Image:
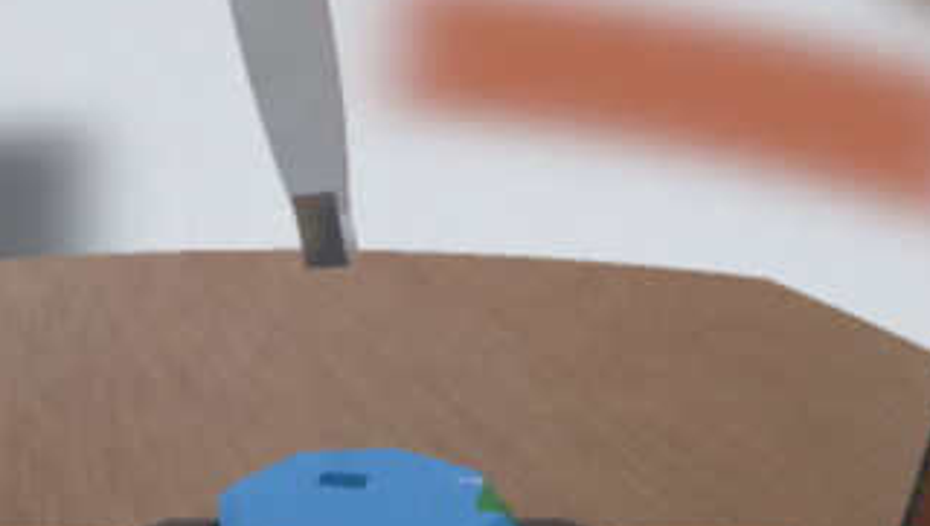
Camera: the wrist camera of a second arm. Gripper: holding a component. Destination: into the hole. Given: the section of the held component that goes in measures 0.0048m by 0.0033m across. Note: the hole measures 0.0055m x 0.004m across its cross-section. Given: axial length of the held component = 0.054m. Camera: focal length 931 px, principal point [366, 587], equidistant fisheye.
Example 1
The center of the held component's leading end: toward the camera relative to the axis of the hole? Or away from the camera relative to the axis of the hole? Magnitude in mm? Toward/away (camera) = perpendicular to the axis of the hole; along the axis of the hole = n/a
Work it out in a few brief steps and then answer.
Tip at [333, 262], hole at [343, 479]
Gap along the axis ≈ 25.1 mm
Pushed straight in, it lands at [333, 477]
Its miss has a component of 2.4 px away from the camera
Scale that way ≈ 3.42 px/mm
Offset = 2.4 / 3.42 = 0.7 mm
=> away, 0.7 mm
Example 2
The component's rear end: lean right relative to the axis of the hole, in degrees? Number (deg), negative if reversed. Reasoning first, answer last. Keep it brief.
Tip at [333, 262]
20 mm back along its center line: [295, 81]
If it were straight, that would be at [334, 76]
The difference has a component of 37.8 px left
At about 10.01 px/mm, that's 37.8 / 10.01 = 3.8 mm
Its rear end leans asin(3.8 / 20) = 11° that way, so its tip points right
=> -11
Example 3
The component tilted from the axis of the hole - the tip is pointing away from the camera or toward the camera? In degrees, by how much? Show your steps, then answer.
If it were straight, the component would be seen about 80° from end-on
It's seen about 72° from end-on
Its rear end leans 80 - 72 = 8° toward the camera, so its tip points away from the camera
=> away, 8°
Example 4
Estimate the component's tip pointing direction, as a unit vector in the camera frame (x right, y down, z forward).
[0.17, 0.77, 0.61]
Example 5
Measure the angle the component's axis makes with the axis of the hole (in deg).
14°
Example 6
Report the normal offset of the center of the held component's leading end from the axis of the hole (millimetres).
1.4 mm
